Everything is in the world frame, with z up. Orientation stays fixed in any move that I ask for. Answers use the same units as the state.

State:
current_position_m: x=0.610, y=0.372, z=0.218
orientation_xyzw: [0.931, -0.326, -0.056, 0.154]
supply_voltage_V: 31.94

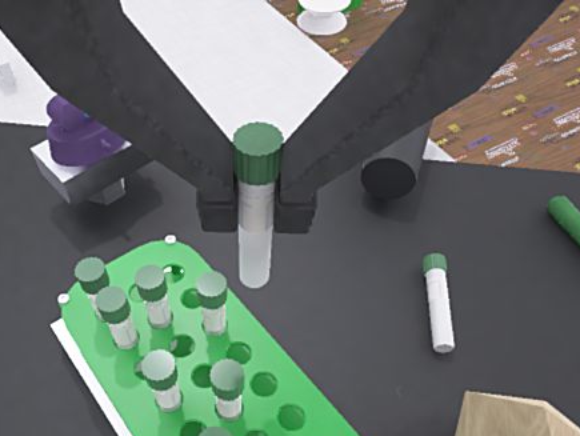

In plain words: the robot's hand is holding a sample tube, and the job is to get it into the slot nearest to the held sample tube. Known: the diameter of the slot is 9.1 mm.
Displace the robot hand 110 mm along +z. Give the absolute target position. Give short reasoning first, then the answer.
Now at x=0.610, y=0.372, z=0.218
Move by x=0.000, y=0.000, z=0.110
x: 0.610 + 0.000 = 0.610
y: 0.372 + 0.000 = 0.372
z: 0.218 + 0.110 = 0.328
Answer: x=0.610, y=0.372, z=0.328
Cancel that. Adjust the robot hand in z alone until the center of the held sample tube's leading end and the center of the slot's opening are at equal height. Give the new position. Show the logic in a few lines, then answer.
Now at x=0.610, y=0.372, z=0.218
Move by x=0.000, y=0.000, z=-0.050
x: 0.610 + 0.000 = 0.610
y: 0.372 + 0.000 = 0.372
z: 0.218 - 0.050 = 0.168
Answer: x=0.610, y=0.372, z=0.168
